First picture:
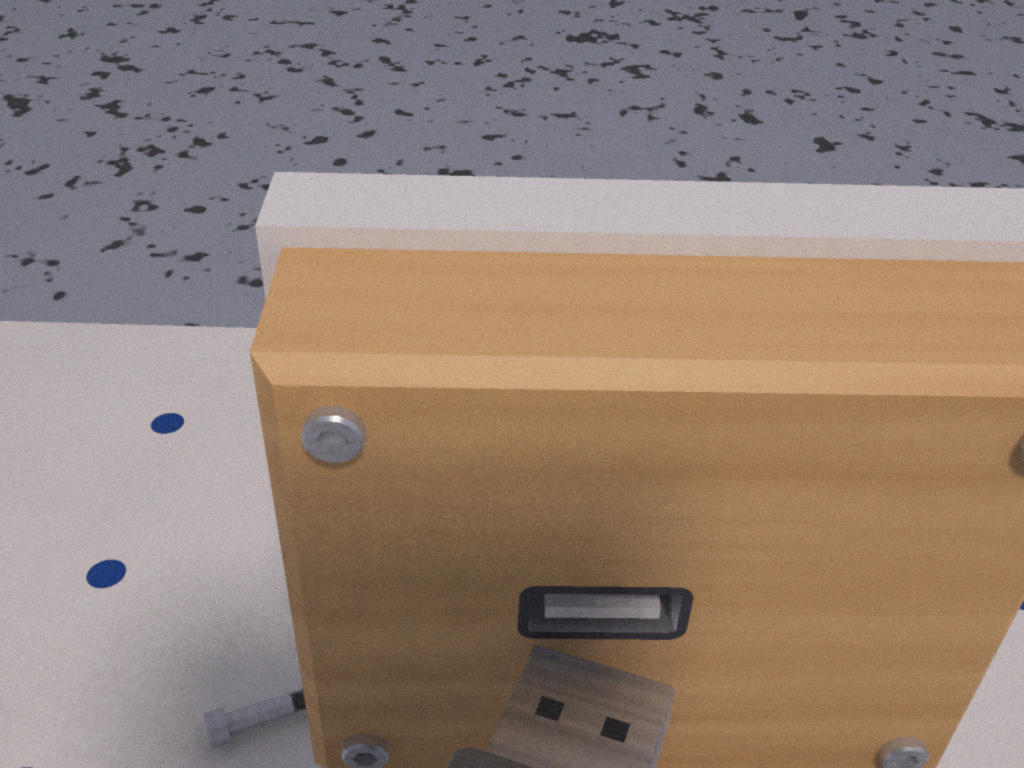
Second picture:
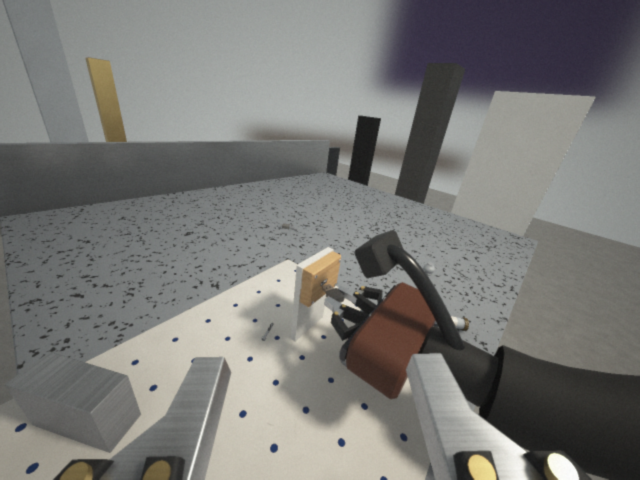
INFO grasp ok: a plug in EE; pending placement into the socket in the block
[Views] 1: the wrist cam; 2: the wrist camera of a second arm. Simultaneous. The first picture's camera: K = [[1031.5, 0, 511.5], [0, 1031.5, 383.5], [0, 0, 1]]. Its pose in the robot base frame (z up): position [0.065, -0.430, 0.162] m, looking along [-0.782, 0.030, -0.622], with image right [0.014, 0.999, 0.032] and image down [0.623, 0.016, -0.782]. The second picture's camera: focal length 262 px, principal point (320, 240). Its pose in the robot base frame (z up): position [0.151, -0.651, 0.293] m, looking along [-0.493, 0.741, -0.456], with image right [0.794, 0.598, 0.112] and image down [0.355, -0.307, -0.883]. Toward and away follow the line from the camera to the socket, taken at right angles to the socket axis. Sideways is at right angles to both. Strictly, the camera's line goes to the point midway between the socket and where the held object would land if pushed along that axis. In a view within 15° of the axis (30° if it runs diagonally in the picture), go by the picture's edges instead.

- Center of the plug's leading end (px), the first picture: (601, 680)
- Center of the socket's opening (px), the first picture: (604, 613)
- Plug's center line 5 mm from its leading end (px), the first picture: (583, 729)
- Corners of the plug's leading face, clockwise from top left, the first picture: (533, 641), (675, 684), (670, 719), (533, 676)
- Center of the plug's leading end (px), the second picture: (325, 286)
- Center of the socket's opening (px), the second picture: (324, 282)
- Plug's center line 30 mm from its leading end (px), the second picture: (339, 300)
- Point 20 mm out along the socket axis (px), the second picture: (337, 289)
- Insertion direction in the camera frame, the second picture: [-0.79, -0.36, 0.49]
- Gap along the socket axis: 3.4 mm
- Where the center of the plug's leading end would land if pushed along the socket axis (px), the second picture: (323, 285)
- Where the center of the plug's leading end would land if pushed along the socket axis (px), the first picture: (598, 646)
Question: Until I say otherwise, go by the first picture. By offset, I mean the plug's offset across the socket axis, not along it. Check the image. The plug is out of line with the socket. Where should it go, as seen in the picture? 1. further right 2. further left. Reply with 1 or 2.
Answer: 1
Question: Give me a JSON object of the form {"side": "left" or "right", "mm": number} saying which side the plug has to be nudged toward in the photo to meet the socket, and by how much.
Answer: {"side": "right", "mm": 0.8}
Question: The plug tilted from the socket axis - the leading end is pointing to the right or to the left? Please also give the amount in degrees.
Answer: Right, 21 degrees
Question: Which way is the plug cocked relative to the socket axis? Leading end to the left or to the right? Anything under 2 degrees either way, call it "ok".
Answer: Right
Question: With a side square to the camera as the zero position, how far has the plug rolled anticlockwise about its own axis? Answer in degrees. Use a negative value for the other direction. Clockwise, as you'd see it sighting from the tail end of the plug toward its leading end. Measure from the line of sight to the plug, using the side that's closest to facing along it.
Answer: +10
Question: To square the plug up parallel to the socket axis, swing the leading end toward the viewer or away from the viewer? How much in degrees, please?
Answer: Toward, 5 degrees
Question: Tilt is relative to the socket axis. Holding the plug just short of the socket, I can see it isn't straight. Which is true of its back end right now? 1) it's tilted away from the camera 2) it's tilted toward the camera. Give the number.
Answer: 2
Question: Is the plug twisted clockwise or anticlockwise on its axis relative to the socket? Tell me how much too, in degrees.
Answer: Anticlockwise, 2 degrees
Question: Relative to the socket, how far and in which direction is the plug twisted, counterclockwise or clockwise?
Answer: It's twisted 2° counterclockwise.
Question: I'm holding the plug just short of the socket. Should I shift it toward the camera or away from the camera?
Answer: I should shift it toward the camera.
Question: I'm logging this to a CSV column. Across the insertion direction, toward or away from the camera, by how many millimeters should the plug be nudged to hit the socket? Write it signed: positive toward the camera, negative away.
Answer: 4.3
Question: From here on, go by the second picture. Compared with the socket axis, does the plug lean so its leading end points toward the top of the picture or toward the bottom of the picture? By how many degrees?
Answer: Up, 13 degrees
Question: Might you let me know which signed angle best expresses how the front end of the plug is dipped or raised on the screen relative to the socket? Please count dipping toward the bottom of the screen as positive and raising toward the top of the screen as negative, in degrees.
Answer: -13°
